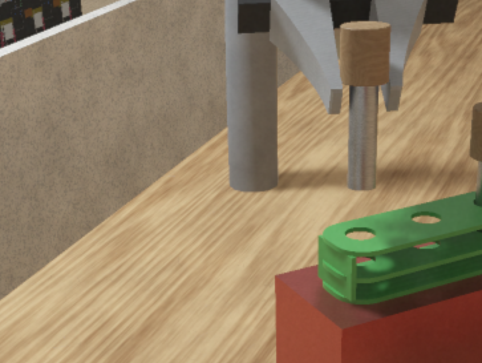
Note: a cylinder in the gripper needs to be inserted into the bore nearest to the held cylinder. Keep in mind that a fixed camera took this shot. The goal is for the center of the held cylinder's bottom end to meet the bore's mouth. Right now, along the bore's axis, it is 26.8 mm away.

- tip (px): x=361, y=186
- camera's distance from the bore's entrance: 54.1 cm
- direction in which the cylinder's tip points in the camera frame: [0.03, 0.93, 0.37]
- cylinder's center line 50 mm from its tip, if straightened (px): x=363, y=93
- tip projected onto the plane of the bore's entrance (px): x=360, y=233
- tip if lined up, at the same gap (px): x=361, y=186

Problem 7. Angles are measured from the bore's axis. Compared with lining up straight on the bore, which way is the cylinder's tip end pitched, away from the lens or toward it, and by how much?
Toward the lens, 3°

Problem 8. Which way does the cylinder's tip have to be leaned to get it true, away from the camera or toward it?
Away
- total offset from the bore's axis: 1 mm
